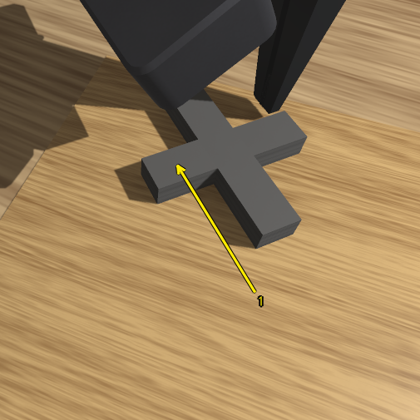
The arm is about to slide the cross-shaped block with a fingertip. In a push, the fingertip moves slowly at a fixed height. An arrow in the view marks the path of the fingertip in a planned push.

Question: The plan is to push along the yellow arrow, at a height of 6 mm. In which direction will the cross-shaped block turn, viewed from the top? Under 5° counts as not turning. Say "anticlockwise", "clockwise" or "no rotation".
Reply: clockwise
